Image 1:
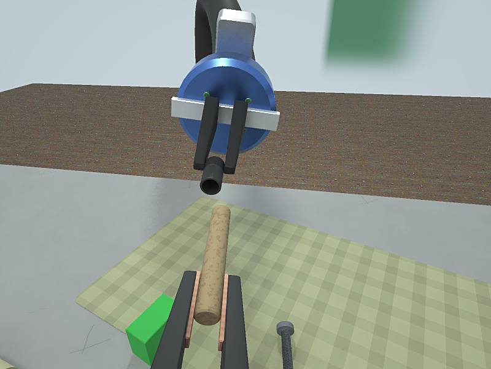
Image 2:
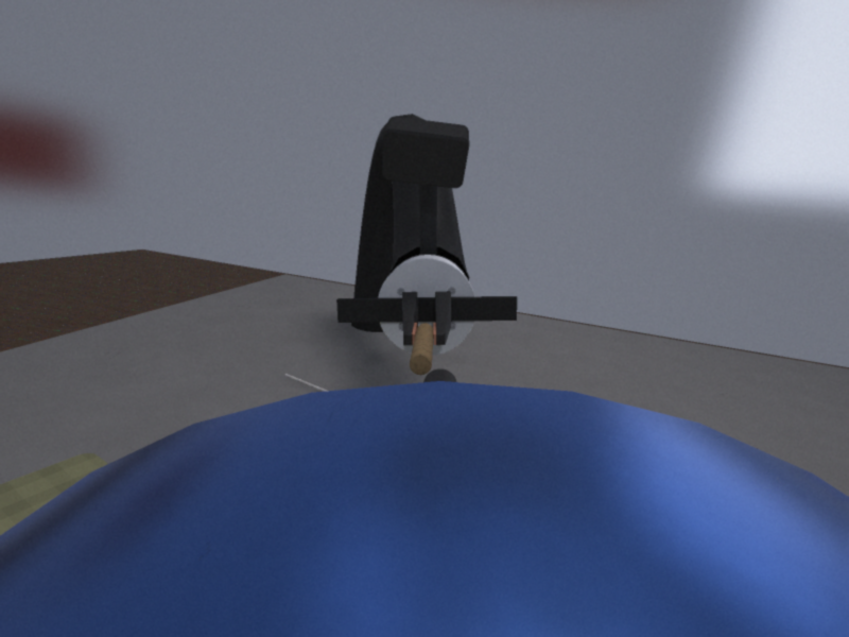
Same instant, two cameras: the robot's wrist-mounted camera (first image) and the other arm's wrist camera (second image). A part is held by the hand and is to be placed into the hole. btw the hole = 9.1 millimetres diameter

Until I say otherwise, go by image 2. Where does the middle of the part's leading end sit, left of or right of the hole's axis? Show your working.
Leading end at [420, 364], hole at [440, 384]
Gap along the axis ≈ 20.1 mm
Pushed straight in, it lands at [418, 383]
Its miss has a component of 22.3 px left
Scale that way ≈ 2.93 px/mm
Offset = 22.3 / 2.93 = 7.6 mm
Final answer: Left
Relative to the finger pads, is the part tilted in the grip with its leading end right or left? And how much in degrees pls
Left, 1°
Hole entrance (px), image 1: [210, 186]
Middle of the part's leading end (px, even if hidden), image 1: [221, 211]
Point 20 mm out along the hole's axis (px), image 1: [205, 210]
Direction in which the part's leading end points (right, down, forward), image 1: [0.03, -0.55, 0.84]
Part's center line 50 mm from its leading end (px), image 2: [424, 333]
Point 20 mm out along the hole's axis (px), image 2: [440, 365]
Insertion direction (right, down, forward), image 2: [-0.03, 0.21, -0.98]
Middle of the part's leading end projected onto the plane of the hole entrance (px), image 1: [224, 187]
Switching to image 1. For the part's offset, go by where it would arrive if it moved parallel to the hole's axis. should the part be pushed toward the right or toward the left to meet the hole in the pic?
toward the left
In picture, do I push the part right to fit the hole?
No
